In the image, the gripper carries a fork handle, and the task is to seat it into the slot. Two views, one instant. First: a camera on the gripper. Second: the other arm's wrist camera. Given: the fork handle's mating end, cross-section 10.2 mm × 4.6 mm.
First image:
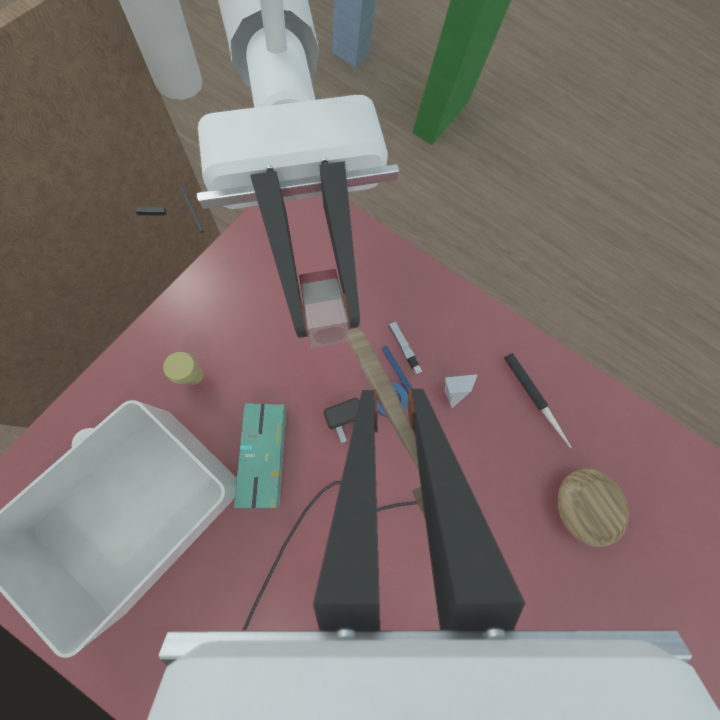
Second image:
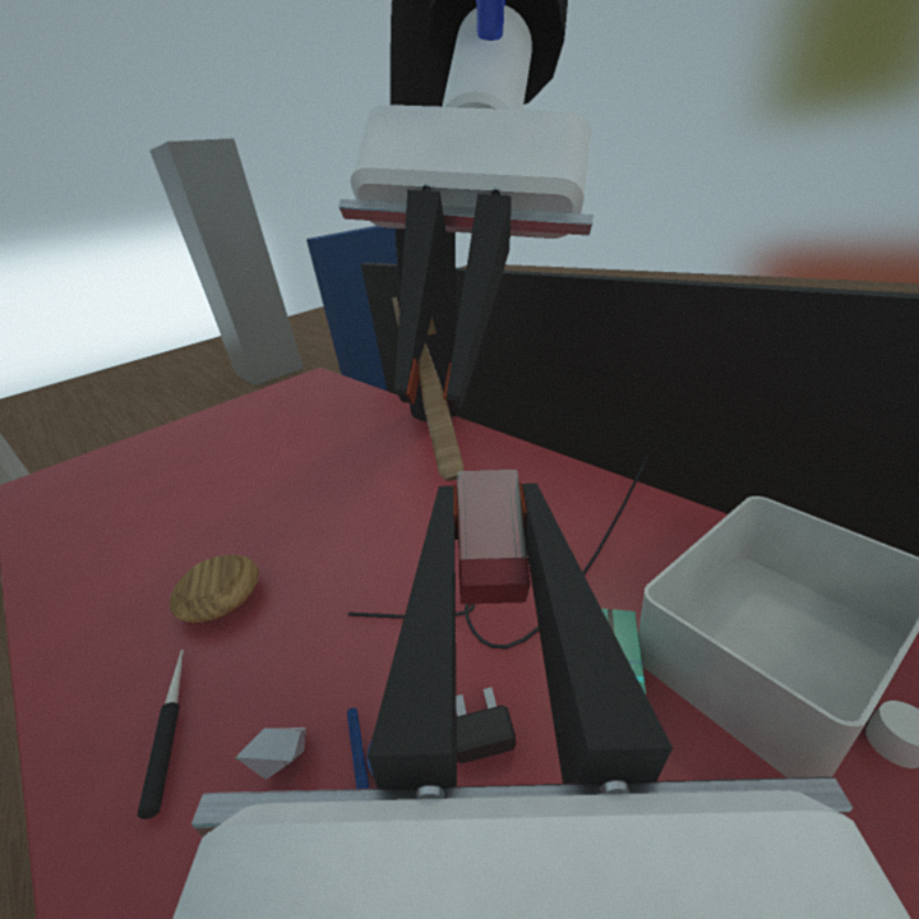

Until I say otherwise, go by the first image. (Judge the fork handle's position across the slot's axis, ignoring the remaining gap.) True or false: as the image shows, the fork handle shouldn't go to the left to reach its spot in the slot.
False
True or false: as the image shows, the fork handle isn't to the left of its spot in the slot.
True
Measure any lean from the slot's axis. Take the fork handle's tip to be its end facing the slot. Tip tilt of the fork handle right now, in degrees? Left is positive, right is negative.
+10.5°
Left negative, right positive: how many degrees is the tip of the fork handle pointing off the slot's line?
-10.5°
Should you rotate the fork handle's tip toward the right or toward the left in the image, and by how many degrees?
Toward the right, 10.5°
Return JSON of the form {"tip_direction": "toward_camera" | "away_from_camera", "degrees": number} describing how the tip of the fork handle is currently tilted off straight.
{"tip_direction": "toward_camera", "degrees": 1.8}
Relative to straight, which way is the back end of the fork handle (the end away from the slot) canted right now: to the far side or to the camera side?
Far side
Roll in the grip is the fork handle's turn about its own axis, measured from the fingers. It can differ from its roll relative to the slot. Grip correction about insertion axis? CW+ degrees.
-9.2°
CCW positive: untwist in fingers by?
+9.2°
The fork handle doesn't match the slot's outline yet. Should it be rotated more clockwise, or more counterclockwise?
It should be rotated more counterclockwise.
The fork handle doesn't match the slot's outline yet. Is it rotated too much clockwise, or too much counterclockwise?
It's rotated too much clockwise.
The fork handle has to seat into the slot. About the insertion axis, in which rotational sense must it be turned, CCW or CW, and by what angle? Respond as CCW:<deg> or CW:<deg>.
CCW:8.7
